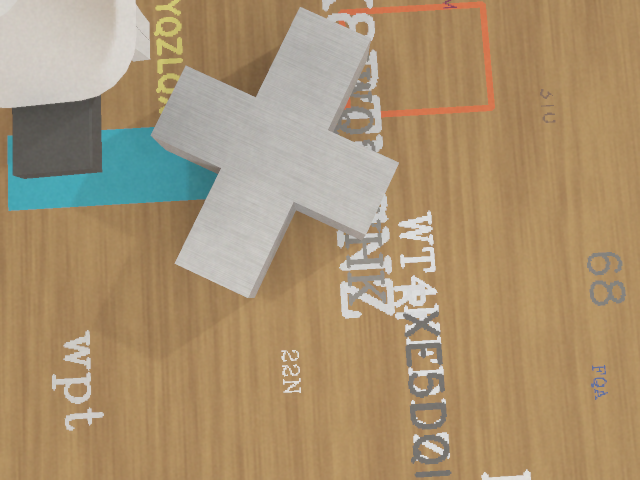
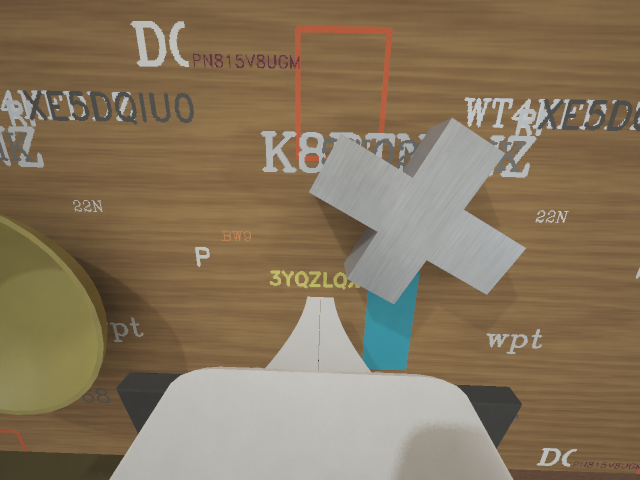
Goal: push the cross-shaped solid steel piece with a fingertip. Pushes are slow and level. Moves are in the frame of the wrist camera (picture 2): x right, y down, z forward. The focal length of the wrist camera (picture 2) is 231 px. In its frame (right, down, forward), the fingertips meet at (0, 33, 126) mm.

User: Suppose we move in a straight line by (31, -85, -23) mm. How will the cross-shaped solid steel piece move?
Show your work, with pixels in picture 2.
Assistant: The push goes from (320, 301) to (389, 122).
In picture 2, it goes mostly up.
The center of mass is at (411, 217).
The push's line passes left of the center of mass.
Pushing up, left of the center of mass, turns it clockwise.
Answer: It slides, and turns clockwise by about 45° (seen from above).
